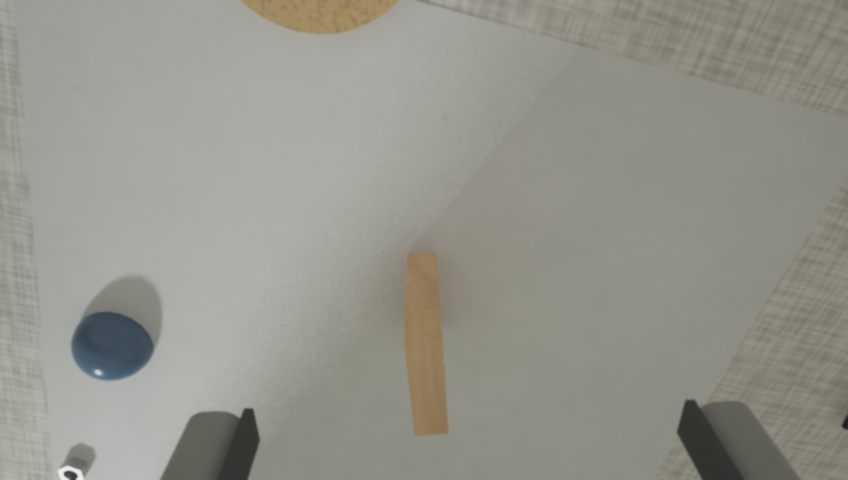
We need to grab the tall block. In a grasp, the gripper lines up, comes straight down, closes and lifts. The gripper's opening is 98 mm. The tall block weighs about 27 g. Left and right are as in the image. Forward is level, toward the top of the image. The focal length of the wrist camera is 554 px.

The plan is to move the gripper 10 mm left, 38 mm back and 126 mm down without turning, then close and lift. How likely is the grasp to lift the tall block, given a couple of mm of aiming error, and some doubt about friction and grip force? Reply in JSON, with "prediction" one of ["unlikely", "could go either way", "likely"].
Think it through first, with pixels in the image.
Open fingertips: (316, 278) and (527, 274)
Their height above the table: 12 mm
Way in: clear.
The fingers overlap it by 57 mm from their tips.
Width at the pads: 14 mm
Once gripped, the pads press on it head-on.
Weight: about 27 g
Center of mass: (426, 336), 17 mm horizontally from the middle of where it's gripped
The pads can hold that.
Answer: {"prediction": "likely"}

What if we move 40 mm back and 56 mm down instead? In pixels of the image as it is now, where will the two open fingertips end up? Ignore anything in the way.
(313, 386) and (589, 381)
